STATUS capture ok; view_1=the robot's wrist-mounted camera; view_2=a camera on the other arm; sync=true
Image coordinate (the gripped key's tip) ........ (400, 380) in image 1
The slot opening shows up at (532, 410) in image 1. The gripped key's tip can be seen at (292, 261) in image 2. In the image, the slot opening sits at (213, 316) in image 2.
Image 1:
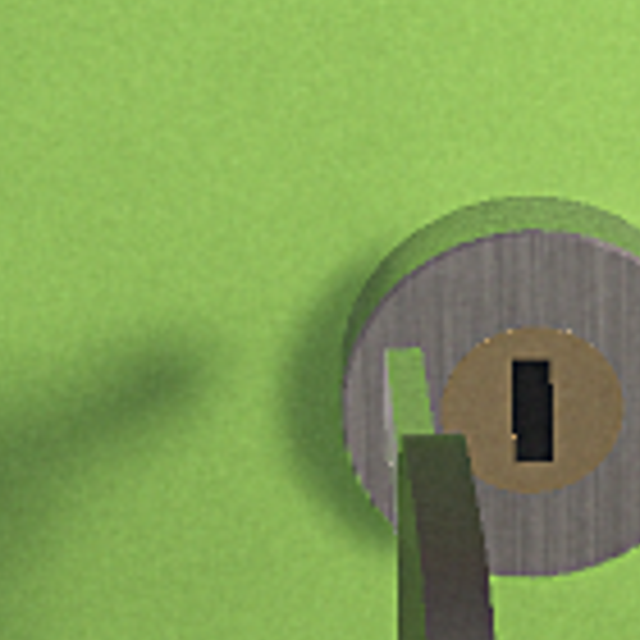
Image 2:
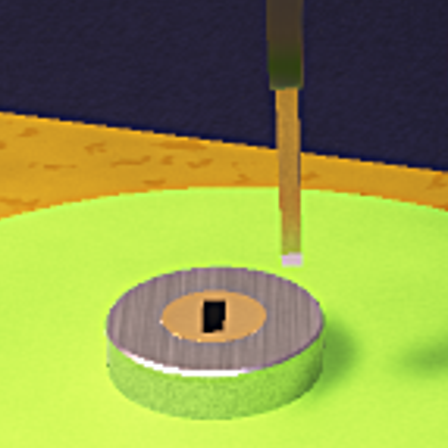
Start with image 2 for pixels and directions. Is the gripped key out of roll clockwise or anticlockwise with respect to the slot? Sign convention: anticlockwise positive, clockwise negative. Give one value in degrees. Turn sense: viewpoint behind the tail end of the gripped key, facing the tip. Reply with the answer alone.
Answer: -2
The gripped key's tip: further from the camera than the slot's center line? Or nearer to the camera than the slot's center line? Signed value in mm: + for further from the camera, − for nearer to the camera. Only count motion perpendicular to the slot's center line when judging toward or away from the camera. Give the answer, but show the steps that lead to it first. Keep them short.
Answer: Image 2: tip at (292, 261), slot at (213, 316)
Image 1: tip at (400, 380), slot at (532, 410)
Let g be the gap along the axis, d the offset away from image 2's camera, and s the offset to the right in image 2
s ≈ 10.2 mm
In image 2 it looks 6.7 mm out along the axis: 0.87 g + 0.5 d - 0.01 s = 6.7
In image 1 it looks -3.5 mm out along the axis: 0.45 g + 0.89 d - 0.11 s = -3.5
Solving: g = 13.2 mm, d = -9.3 mm
Answer: -9.3
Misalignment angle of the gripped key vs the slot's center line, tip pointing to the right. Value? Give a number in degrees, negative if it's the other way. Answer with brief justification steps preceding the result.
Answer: Tip at (292, 261)
30 mm back along its center line: (285, 29)
If it were straight, that would be at (297, 33)
The difference has a component of 11.7 px to the left
At about 8.74 px/mm, that's 11.7 / 8.74 = 1.3 mm
Its tail end leans asin(1.3 / 30) = 2° that way, so its tip points to the right
Answer: 2
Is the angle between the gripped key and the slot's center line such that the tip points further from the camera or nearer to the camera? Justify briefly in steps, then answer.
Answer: Tip at (292, 261)
30 mm back along its center line: (285, 29)
If it were straight, that would be at (297, 33)
The difference has a component of 4.6 px further from the camera
At about 2.99 px/mm, that's 4.6 / 2.99 = 1.5 mm
Its tail end leans asin(1.5 / 30) = 3° that way, so its tip points nearer to the camera
Answer: nearer
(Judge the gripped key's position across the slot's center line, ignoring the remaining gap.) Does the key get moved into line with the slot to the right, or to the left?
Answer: left
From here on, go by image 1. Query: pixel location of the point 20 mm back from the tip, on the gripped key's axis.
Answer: (420, 531)
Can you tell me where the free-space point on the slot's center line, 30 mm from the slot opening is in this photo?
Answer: (564, 613)
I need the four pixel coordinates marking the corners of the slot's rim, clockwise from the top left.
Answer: (511, 359), (551, 357), (553, 461), (513, 462)
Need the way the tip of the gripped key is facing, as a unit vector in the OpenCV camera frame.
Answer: [-0.08, -0.34, 0.94]
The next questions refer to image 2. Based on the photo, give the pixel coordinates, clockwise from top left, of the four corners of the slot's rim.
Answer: (203, 300), (225, 300), (224, 332), (201, 332)
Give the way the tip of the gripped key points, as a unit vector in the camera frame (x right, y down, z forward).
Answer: [0.13, 0.84, 0.53]
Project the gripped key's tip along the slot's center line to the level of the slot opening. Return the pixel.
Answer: (290, 350)
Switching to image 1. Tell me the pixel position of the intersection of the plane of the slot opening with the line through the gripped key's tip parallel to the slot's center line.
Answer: (397, 306)
